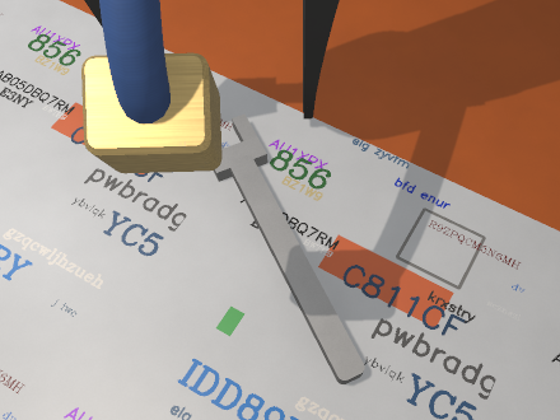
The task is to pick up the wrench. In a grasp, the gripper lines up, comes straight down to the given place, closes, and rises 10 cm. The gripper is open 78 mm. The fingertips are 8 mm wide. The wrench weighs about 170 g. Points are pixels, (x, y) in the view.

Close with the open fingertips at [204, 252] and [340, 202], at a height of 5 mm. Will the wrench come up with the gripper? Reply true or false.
true
